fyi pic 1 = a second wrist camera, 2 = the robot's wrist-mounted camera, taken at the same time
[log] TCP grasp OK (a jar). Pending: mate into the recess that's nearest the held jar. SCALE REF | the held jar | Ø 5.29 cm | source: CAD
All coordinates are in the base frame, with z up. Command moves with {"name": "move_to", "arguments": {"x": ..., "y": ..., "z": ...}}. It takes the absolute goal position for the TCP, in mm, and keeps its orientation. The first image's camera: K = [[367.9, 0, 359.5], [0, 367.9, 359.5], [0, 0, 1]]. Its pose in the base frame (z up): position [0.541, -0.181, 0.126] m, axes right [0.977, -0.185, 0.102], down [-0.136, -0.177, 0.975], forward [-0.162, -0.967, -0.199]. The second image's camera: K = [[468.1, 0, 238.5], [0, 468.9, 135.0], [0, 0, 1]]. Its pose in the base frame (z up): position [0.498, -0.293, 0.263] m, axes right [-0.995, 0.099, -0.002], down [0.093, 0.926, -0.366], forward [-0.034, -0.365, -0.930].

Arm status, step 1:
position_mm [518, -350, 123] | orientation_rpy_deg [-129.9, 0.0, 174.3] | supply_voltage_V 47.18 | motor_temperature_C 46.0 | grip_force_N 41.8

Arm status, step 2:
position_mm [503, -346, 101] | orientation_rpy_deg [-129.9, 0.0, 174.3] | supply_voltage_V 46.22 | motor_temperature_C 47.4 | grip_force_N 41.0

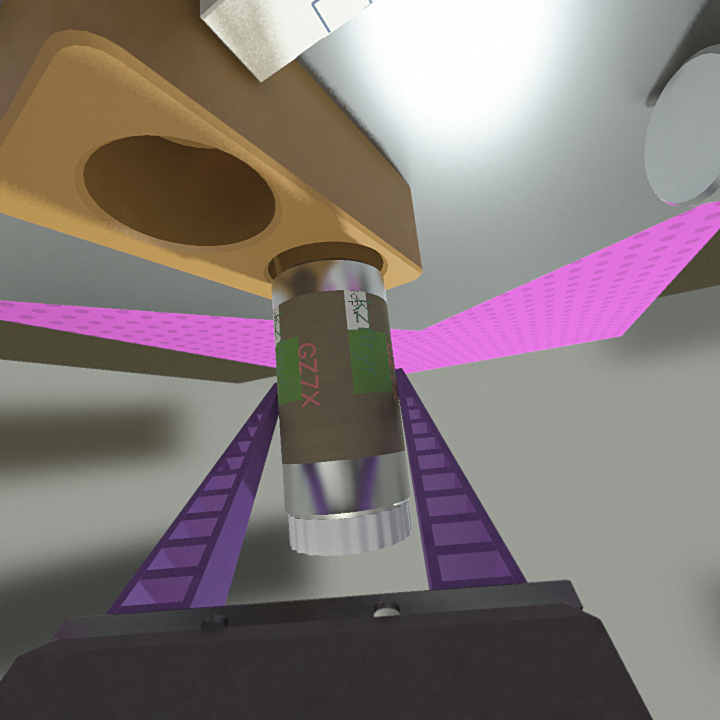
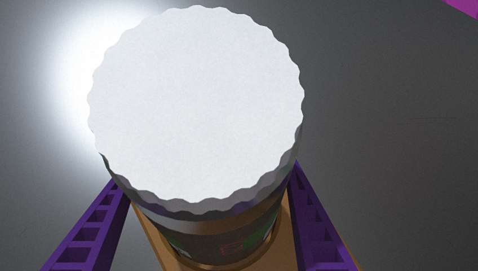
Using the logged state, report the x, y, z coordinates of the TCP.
[503, -346, 101]

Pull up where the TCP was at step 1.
[518, -350, 123]

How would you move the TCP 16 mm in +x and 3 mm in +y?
{"name": "move_to", "arguments": {"x": 519, "y": -343, "z": 101}}
